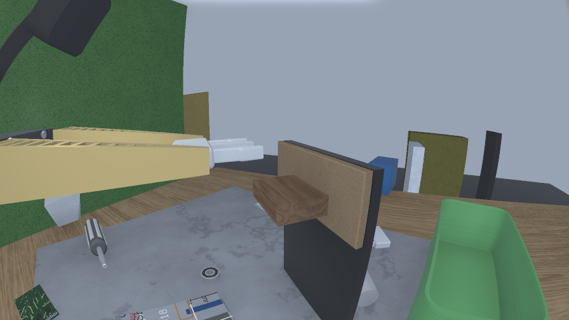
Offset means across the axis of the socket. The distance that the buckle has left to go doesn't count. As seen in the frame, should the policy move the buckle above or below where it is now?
Below
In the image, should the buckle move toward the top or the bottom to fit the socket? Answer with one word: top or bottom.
bottom
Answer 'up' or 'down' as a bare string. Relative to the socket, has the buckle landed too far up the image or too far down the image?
up
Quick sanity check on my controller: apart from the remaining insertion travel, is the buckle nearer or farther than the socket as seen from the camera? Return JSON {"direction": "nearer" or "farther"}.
{"direction": "nearer"}
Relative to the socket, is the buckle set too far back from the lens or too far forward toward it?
Too far forward toward the lens, 9.9 mm.
